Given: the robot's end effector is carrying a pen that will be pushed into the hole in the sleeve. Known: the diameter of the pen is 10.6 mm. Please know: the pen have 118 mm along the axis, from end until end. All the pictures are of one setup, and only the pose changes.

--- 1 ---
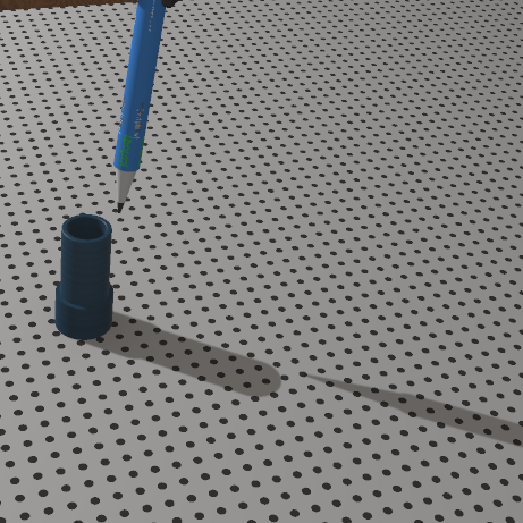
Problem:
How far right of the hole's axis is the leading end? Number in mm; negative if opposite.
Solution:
13
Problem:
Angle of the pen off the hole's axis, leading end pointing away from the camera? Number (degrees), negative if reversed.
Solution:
-2.9
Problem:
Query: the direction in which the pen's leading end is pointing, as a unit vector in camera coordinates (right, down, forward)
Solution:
[-0.18, 0.86, 0.48]

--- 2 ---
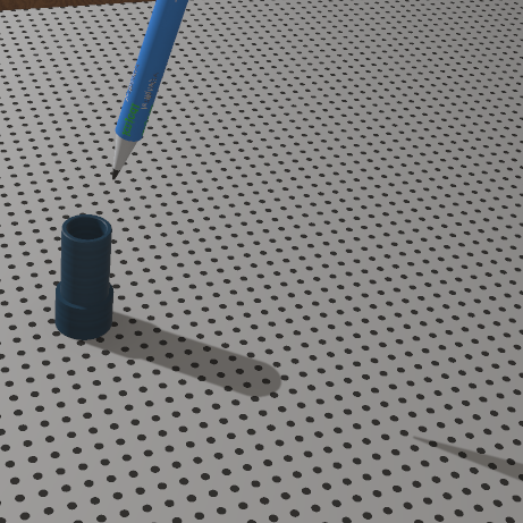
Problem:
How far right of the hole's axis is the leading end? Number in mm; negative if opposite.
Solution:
10
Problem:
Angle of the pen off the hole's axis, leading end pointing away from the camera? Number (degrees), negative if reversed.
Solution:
4.0
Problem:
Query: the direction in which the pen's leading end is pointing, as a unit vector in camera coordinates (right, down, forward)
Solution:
[-0.31, 0.77, 0.56]
